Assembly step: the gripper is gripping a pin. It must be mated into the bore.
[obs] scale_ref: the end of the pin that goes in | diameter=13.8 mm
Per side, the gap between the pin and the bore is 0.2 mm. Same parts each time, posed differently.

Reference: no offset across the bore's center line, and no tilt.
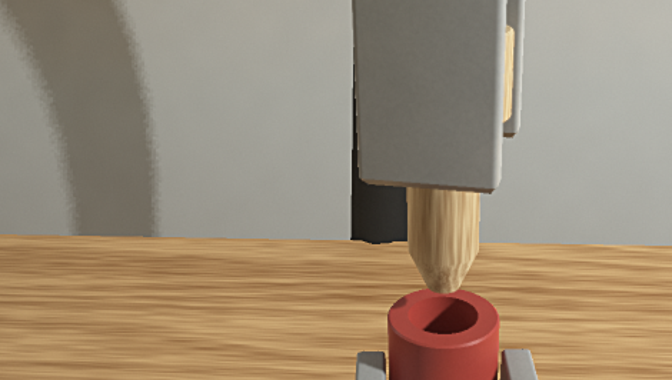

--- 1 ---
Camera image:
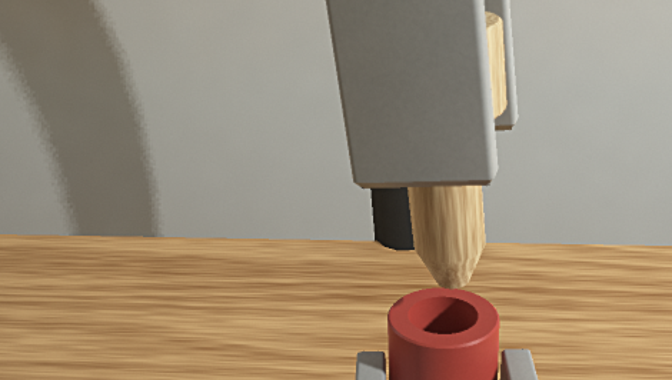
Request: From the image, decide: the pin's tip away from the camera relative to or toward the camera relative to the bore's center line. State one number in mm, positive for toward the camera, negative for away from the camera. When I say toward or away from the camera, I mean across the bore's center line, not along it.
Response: 0
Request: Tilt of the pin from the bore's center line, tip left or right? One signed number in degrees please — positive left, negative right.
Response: -5
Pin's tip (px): (453, 280)
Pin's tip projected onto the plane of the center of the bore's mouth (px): (452, 316)

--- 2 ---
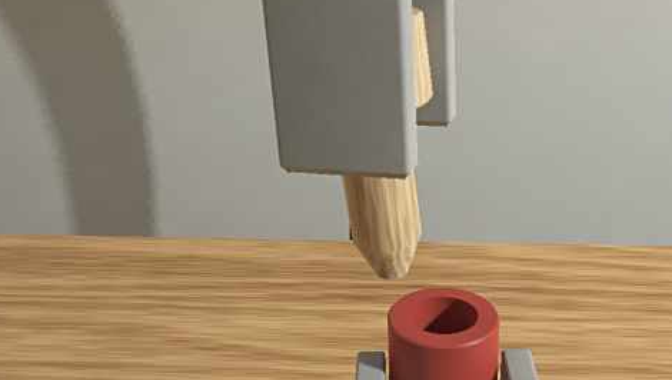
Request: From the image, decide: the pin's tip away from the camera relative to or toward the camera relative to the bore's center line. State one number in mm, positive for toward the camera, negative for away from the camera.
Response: -2
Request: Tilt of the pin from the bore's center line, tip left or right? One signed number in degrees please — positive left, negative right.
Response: -6
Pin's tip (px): (392, 271)
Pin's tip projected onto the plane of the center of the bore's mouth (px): (393, 308)

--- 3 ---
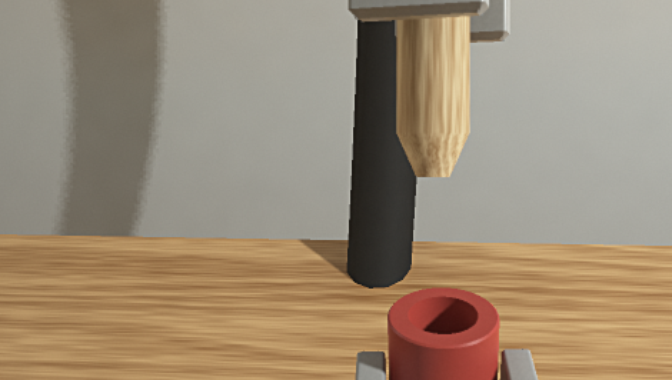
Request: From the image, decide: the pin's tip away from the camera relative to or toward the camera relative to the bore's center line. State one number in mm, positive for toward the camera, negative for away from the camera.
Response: 0
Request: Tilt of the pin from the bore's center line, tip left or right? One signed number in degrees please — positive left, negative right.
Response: 0
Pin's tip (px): (432, 176)
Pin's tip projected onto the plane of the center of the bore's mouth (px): (433, 313)

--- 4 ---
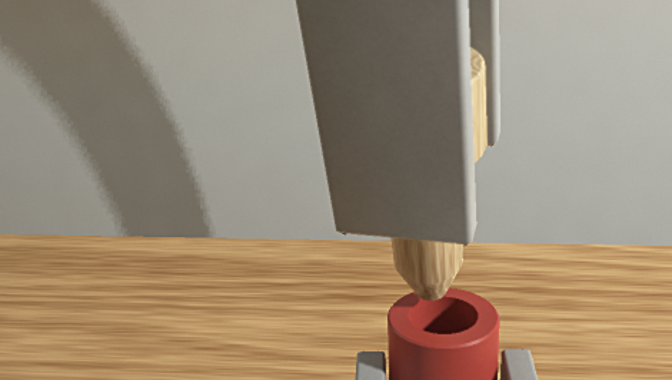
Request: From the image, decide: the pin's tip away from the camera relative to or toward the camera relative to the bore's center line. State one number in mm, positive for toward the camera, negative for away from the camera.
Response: -4
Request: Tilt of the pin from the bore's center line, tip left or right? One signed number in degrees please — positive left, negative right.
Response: -3
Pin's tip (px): (430, 289)
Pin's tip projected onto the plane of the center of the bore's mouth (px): (431, 304)

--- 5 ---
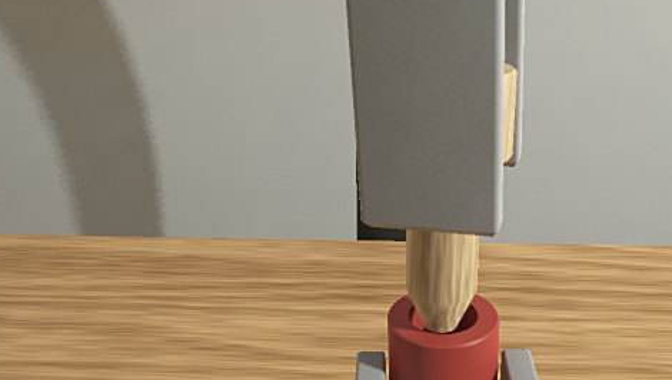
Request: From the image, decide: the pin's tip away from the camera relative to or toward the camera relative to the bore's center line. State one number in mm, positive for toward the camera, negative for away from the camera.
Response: +4
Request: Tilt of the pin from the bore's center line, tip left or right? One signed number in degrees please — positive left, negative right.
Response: +1
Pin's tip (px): (440, 324)
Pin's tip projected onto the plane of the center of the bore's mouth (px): (440, 325)

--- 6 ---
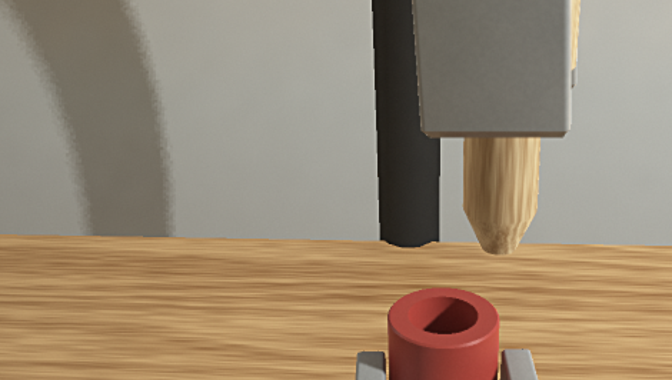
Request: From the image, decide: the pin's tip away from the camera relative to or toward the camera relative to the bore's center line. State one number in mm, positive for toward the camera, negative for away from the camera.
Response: +1
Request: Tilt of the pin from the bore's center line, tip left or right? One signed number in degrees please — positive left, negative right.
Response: 0
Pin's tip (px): (498, 247)
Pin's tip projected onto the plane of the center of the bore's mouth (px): (496, 319)

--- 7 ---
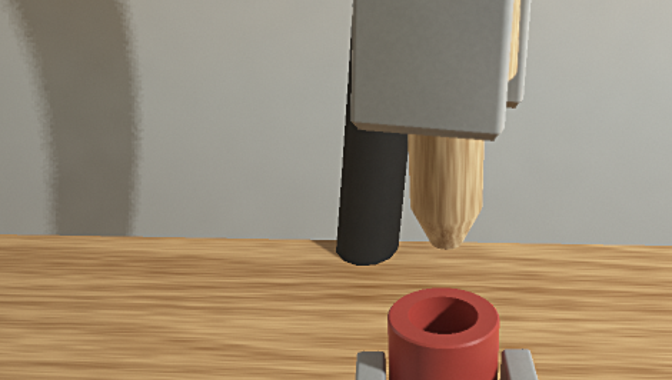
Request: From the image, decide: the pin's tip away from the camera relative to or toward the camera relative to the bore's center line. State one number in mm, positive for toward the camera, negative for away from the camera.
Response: -1
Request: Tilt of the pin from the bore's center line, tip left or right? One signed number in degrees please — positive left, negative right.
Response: 0
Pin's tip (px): (446, 240)
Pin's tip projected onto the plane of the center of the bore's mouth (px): (446, 310)
